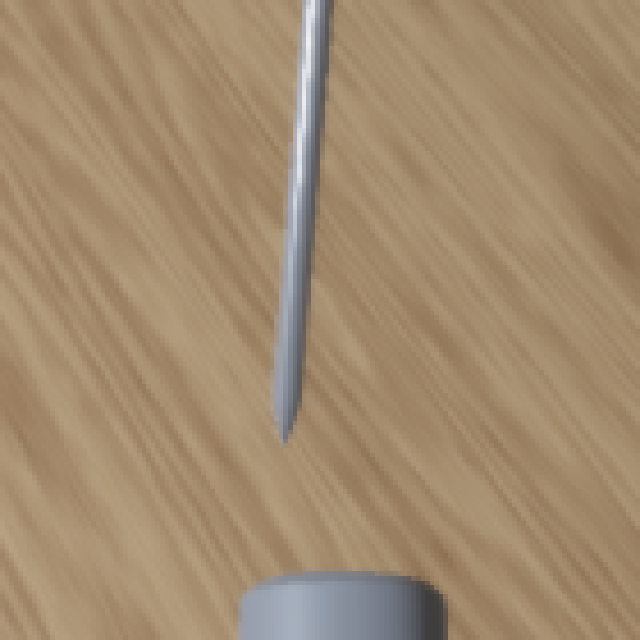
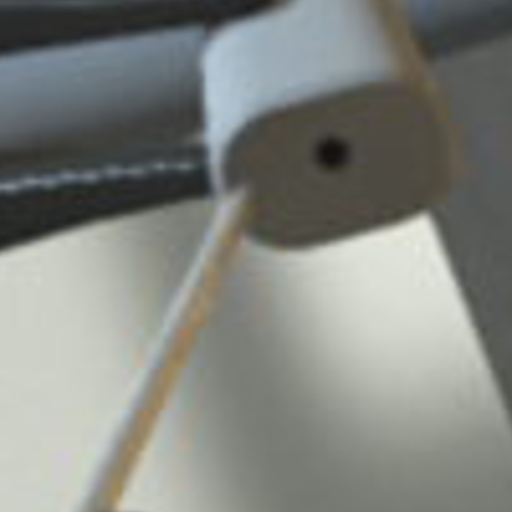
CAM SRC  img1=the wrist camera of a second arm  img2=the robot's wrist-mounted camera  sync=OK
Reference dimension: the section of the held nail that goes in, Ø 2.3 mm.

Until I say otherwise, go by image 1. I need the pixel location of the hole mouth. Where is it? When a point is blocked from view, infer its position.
[327, 601]
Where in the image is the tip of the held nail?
[283, 446]
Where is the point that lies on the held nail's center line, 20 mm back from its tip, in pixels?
[304, 170]
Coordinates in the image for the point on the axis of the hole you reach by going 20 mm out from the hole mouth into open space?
[326, 351]
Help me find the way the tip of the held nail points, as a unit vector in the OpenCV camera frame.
[-0.08, 1.00, 0.02]
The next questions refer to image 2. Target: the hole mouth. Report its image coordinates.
[332, 155]
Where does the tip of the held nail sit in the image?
[248, 185]
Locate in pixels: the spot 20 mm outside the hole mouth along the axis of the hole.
[357, 252]
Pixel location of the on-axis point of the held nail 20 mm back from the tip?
[180, 328]
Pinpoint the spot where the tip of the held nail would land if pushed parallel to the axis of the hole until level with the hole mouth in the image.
[242, 142]
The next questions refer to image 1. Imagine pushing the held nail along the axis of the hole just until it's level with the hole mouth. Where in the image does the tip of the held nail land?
[282, 580]
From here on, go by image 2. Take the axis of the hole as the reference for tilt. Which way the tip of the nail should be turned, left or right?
It should be turned to the left.
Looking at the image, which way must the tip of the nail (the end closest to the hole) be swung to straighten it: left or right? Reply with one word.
left
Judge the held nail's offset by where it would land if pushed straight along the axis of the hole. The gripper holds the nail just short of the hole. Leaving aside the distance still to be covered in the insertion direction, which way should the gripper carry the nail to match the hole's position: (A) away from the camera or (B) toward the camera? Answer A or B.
A
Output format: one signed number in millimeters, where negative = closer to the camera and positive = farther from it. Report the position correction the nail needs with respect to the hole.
2.6
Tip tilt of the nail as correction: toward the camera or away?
As correction, the tip should be tilted 6.7° away from the camera.
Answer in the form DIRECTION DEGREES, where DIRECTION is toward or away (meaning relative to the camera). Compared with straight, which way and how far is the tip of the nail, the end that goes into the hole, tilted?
toward 6.7
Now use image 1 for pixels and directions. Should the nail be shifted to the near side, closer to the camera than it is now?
No
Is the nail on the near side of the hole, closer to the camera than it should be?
Yes
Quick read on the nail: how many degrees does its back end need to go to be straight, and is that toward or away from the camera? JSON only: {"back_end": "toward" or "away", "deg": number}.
{"back_end": "away", "deg": 18.5}
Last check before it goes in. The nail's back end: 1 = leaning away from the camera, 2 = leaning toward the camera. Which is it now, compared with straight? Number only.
2
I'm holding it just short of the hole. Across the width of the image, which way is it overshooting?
To the left.
